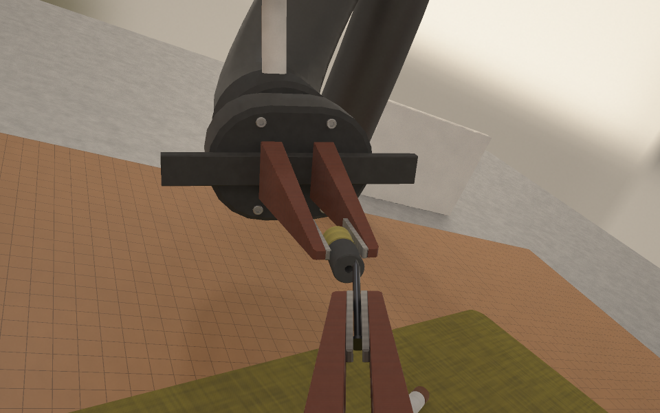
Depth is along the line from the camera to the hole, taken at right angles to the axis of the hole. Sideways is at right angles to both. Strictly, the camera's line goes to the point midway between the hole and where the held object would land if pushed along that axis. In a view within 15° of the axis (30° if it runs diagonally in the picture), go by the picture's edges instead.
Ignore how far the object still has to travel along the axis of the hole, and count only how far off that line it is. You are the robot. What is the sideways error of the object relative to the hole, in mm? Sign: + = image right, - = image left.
+3 mm
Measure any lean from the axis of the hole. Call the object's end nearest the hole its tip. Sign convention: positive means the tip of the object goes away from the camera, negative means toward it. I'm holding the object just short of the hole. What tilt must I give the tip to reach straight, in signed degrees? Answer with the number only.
9
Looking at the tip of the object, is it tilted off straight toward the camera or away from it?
Toward
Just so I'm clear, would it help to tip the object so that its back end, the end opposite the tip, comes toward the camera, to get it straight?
Yes
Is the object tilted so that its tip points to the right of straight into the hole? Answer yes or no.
yes
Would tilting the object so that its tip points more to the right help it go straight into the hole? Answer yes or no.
no
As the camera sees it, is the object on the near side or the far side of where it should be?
the near side
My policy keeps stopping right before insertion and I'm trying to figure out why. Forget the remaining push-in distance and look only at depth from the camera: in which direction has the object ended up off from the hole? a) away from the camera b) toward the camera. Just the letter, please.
b
